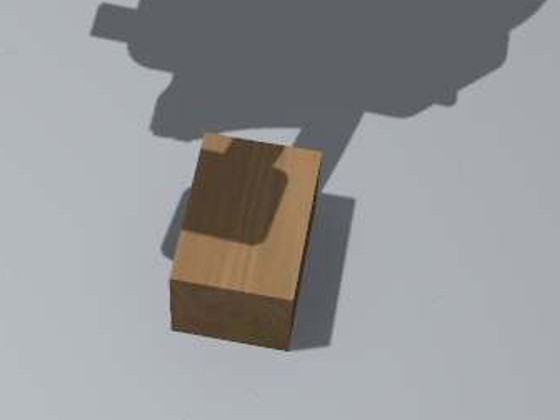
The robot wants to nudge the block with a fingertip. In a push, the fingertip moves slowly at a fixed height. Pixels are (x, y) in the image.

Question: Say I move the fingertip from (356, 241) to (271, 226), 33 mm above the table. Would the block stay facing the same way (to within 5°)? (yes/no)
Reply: yes
